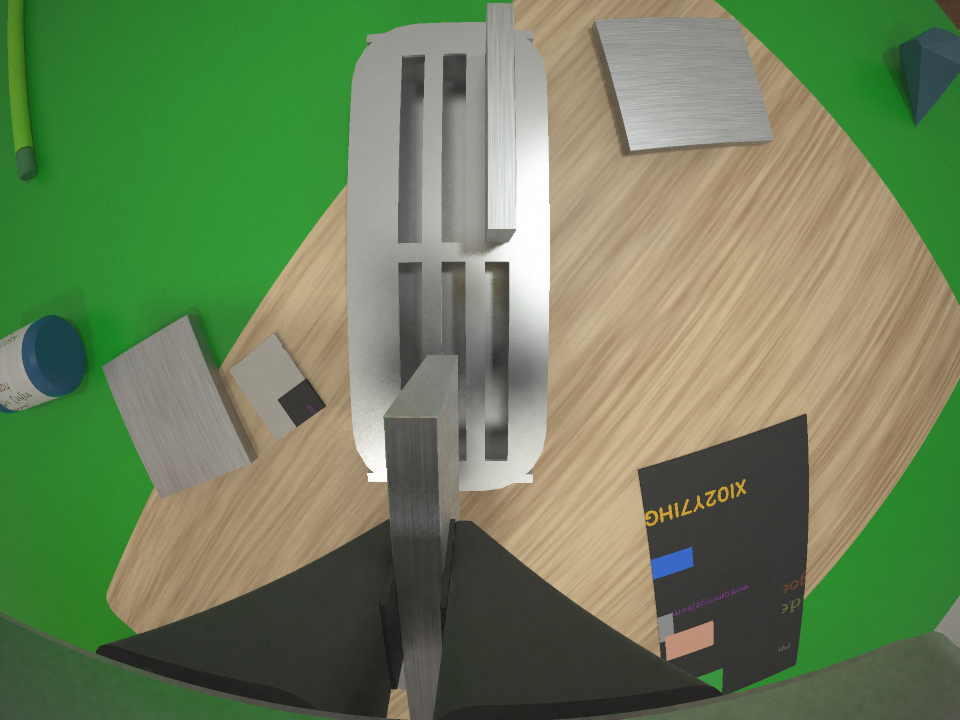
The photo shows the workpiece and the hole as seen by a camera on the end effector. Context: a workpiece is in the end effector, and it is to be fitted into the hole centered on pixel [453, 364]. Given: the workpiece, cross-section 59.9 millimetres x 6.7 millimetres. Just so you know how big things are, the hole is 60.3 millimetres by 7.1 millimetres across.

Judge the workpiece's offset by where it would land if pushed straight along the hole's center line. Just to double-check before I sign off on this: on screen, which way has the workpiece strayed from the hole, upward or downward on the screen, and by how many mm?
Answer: Downward, 22.0 mm
